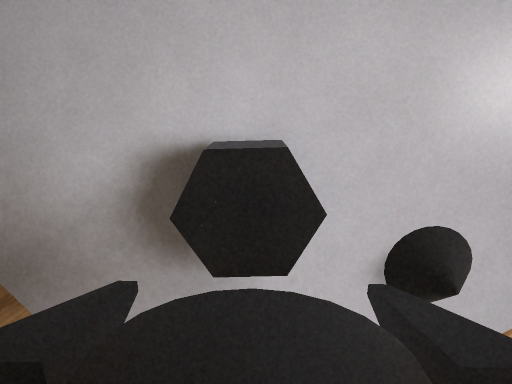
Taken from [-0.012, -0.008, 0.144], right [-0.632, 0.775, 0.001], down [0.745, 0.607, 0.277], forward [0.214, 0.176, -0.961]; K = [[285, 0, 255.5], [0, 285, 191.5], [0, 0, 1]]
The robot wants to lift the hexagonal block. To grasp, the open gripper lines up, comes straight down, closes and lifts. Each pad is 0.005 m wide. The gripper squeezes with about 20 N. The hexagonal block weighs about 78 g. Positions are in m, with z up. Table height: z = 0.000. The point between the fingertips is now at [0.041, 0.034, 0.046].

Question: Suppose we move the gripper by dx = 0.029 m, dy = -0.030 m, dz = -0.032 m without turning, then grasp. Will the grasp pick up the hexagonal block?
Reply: No.

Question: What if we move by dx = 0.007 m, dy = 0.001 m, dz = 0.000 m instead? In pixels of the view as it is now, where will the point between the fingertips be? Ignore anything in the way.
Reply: [242, 301]

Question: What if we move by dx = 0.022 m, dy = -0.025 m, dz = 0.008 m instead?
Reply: [163, 302]

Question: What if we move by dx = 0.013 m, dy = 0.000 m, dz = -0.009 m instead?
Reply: [234, 295]

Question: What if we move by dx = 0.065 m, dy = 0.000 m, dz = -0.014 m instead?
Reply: [170, 359]

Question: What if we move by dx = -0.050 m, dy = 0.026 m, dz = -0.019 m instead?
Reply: [371, 218]
